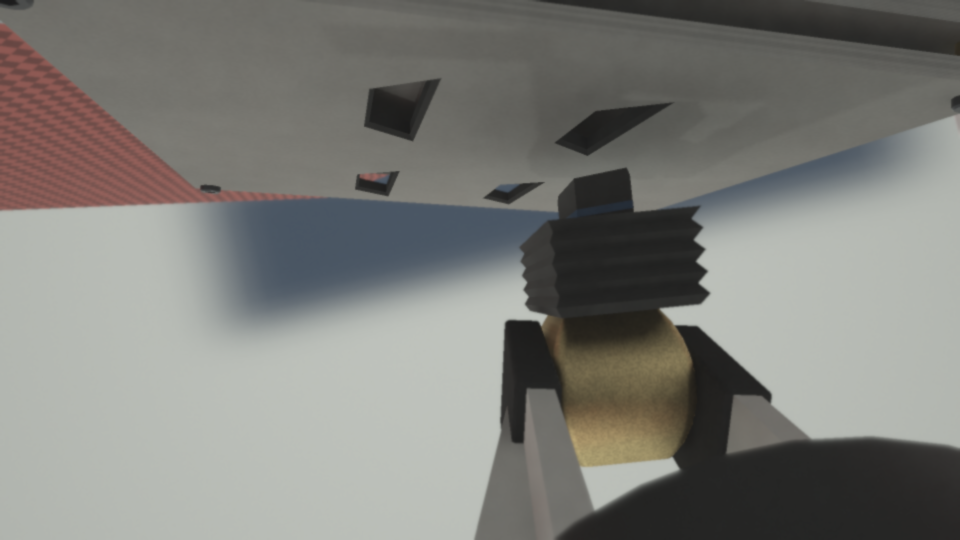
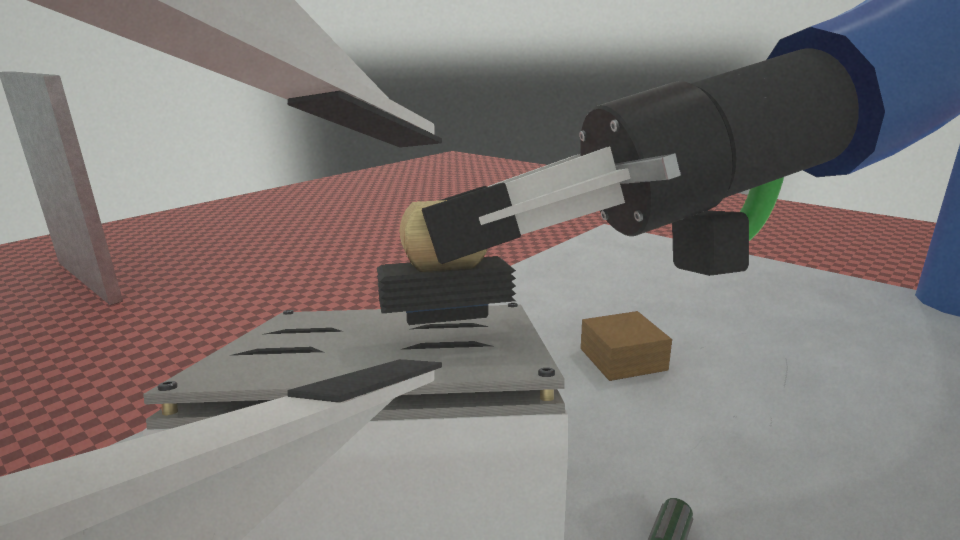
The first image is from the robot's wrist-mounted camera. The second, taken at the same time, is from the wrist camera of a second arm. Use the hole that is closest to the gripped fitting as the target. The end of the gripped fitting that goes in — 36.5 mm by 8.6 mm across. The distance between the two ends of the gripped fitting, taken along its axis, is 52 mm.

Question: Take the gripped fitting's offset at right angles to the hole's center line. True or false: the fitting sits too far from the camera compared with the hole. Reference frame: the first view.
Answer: False
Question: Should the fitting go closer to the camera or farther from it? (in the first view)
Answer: Farther
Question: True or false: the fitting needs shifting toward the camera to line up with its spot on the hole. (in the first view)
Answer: False
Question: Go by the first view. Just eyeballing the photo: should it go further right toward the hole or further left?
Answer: It should go further right.
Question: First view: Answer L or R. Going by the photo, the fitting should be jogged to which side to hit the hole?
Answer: R
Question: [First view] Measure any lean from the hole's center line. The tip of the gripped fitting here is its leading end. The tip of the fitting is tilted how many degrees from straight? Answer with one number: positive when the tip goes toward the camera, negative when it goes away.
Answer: +3°
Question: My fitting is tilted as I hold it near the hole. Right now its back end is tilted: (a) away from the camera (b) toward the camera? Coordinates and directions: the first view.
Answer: a
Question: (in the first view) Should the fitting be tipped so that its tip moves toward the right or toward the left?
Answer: Its tip should move toward the right.
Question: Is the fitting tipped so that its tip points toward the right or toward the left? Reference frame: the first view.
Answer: Its tip points toward the left.
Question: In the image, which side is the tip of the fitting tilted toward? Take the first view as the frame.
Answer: Left
